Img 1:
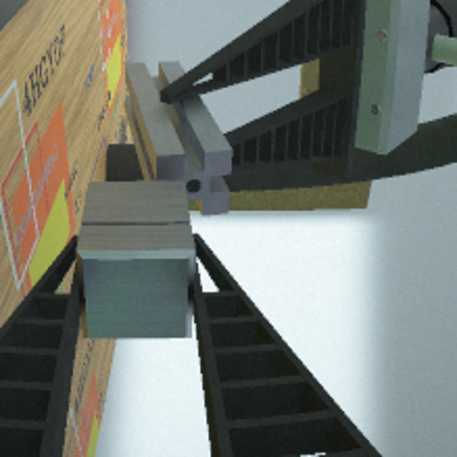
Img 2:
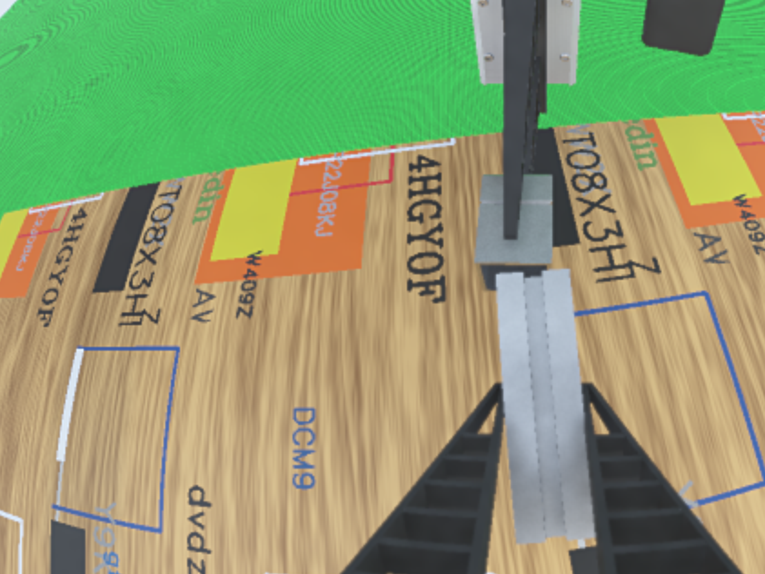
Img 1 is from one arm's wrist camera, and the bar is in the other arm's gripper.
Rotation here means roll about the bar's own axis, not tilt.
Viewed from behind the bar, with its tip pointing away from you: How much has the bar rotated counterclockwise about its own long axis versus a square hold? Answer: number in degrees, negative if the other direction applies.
0

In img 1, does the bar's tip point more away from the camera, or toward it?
Toward

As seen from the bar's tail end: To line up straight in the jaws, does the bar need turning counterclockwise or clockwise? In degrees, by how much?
0 deg
